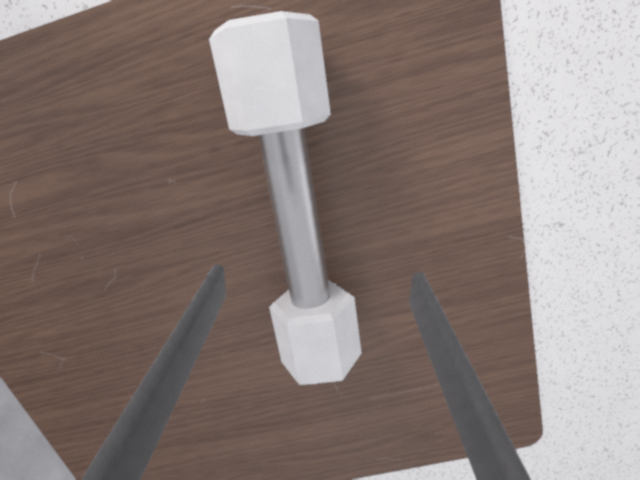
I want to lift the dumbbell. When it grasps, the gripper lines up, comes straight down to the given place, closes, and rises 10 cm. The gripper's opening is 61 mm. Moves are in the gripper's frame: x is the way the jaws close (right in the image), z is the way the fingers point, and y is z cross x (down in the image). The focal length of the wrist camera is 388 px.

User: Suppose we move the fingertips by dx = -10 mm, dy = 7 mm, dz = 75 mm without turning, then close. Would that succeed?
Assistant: No.

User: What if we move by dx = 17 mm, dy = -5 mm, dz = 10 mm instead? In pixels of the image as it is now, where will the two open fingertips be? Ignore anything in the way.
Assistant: (280, 257) and (453, 263)

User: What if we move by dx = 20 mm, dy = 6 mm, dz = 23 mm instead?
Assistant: (291, 267) and (446, 273)

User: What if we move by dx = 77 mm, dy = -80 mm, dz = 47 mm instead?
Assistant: (454, 36) and (621, 42)

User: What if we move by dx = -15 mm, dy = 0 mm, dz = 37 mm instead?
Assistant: (211, 239) and (356, 244)

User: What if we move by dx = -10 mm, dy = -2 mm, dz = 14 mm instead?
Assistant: (206, 259) and (374, 265)

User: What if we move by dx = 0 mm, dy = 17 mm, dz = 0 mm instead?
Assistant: (228, 325) and (404, 331)
